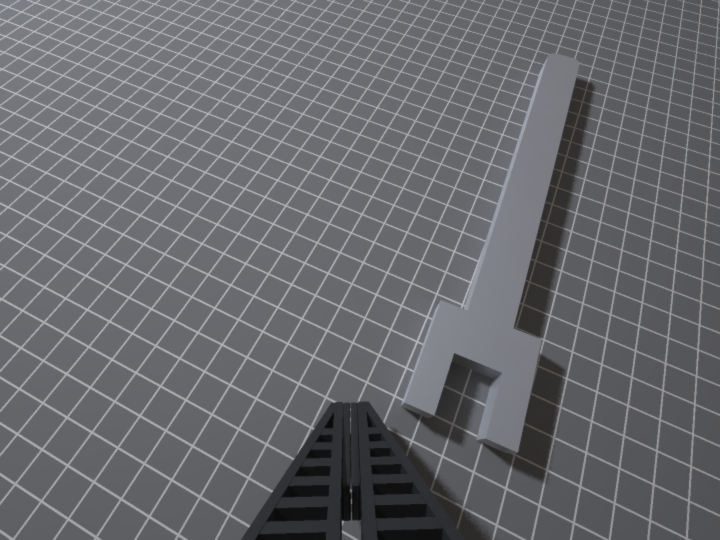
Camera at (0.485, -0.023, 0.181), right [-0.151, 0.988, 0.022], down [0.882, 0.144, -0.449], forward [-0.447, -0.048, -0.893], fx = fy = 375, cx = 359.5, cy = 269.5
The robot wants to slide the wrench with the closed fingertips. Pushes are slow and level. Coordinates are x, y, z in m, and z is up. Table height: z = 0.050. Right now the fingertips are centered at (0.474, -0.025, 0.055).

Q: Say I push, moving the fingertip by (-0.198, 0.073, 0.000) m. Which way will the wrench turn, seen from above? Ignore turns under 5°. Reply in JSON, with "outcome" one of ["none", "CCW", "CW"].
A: {"outcome": "none"}
